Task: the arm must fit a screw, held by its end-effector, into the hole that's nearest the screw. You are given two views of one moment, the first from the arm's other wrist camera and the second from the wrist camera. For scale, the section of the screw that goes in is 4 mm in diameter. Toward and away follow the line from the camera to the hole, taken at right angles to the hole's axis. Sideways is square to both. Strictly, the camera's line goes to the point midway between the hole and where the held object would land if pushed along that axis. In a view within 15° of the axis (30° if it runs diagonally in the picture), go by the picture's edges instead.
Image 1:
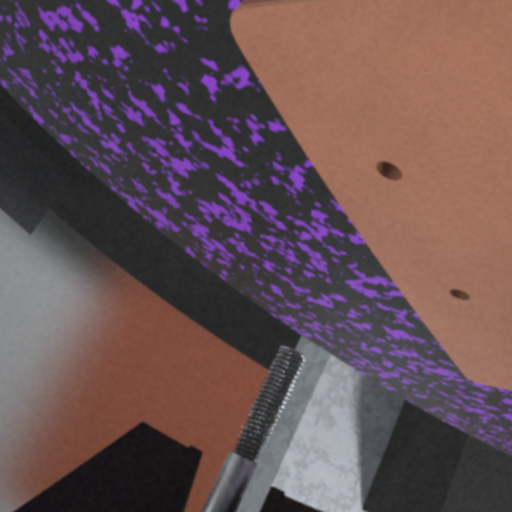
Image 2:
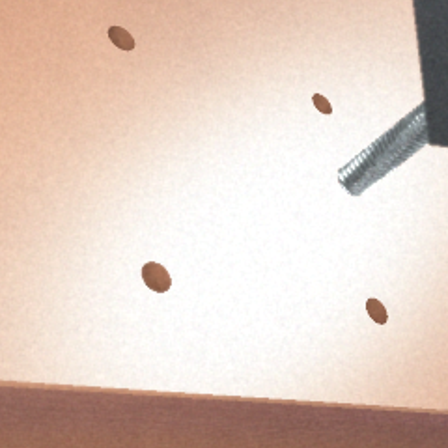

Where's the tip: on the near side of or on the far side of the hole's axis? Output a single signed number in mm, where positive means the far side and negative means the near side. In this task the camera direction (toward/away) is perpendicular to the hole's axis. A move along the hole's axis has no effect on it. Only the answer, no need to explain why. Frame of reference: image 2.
+0.5
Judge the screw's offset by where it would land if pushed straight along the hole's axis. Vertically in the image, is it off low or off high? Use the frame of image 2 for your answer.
Low
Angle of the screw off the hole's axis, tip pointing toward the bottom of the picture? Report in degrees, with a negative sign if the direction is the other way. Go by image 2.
0
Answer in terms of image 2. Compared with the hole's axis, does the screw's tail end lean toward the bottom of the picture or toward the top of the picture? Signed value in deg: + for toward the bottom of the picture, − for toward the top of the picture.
0
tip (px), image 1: (293,352)
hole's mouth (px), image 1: (389,171)
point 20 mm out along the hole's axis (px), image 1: (330,287)
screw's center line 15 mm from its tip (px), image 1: (246,452)
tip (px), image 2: (349,182)
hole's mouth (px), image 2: (156,277)
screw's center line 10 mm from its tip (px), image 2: (412,132)
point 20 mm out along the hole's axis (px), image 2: (264,188)
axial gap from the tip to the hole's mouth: 28.8 mm
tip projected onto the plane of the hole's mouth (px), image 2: (187,309)
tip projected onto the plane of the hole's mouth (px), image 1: (376,184)
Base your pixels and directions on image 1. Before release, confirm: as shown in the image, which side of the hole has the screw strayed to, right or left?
Left
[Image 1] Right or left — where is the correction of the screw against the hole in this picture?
Right
